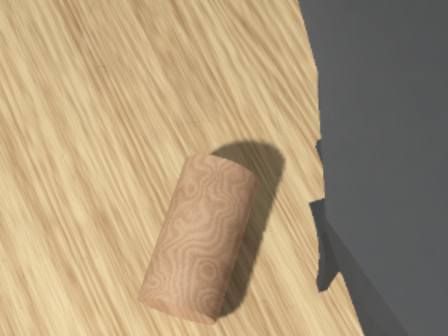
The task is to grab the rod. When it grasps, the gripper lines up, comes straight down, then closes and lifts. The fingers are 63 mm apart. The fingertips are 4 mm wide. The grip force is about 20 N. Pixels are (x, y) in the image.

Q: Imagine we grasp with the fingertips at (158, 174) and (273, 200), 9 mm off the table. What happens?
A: It's held firmly, and lifts cleanly.
